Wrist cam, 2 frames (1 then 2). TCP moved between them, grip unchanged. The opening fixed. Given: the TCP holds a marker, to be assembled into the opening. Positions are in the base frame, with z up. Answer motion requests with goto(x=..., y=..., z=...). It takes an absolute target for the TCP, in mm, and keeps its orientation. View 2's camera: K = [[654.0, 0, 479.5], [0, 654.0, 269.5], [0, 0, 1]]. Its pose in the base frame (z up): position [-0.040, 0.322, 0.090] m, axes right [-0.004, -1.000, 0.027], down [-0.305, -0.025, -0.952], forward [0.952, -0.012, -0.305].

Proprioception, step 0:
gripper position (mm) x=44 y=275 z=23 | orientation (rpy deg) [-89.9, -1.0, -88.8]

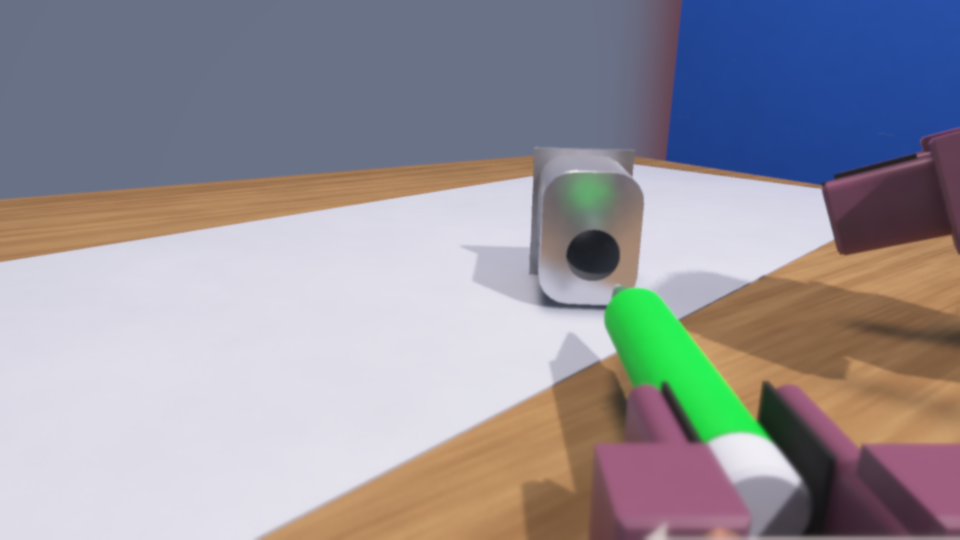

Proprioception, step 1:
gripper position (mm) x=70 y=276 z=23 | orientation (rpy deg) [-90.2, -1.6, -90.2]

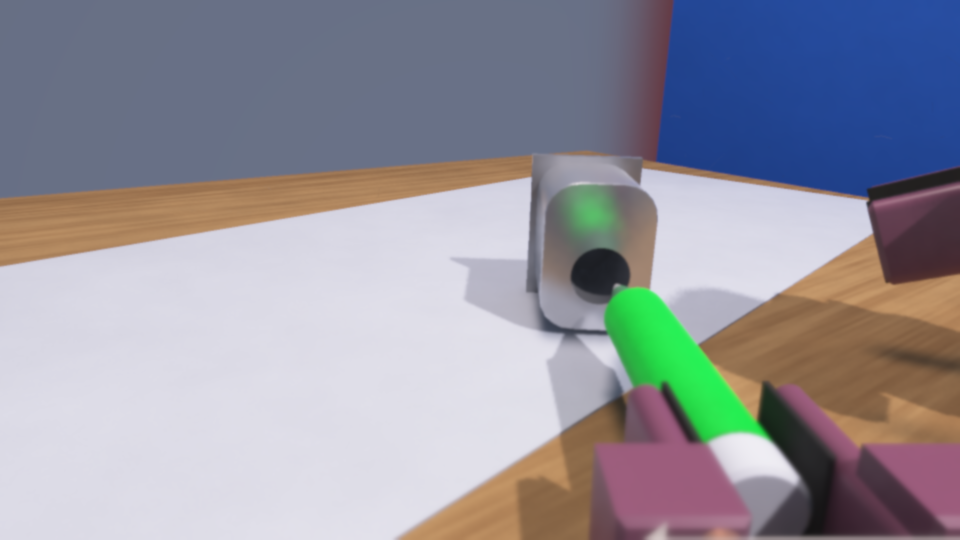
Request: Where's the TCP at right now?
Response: x=70 y=276 z=23
